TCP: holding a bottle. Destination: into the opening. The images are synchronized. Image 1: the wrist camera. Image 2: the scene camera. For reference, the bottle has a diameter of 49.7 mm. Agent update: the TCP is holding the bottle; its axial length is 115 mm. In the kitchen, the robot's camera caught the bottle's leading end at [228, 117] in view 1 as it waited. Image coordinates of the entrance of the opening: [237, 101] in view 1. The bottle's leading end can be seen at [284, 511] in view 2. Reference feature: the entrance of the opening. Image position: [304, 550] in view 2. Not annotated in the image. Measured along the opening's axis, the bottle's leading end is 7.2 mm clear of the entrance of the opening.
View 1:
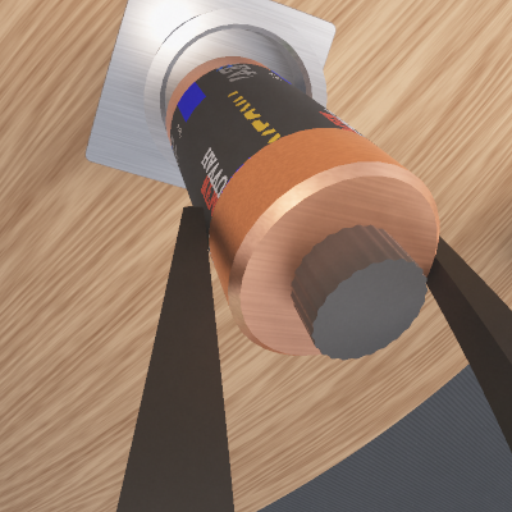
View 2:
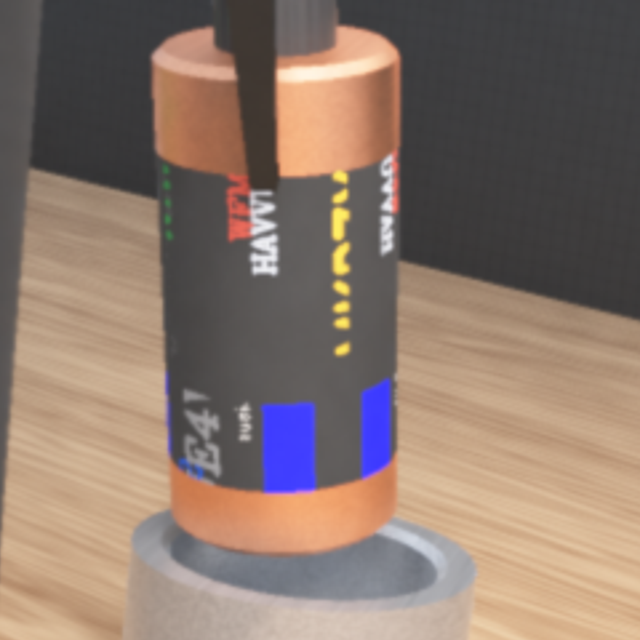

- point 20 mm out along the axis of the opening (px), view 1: [245, 110]
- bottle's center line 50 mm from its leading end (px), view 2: [280, 295]
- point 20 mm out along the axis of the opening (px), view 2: [314, 462]
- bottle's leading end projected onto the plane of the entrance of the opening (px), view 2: [281, 542]
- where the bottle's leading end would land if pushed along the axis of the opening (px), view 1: [226, 113]
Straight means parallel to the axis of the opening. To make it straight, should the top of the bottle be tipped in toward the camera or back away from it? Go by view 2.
It should be tipped 8 degrees back away from the camera.
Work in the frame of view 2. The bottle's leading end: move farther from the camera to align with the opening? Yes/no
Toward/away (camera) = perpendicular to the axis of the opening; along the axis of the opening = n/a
no
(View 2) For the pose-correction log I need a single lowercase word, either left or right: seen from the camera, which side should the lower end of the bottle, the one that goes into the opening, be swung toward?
left
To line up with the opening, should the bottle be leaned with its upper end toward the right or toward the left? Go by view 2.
Its upper end should be leaned toward the right.
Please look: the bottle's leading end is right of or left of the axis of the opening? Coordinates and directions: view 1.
left
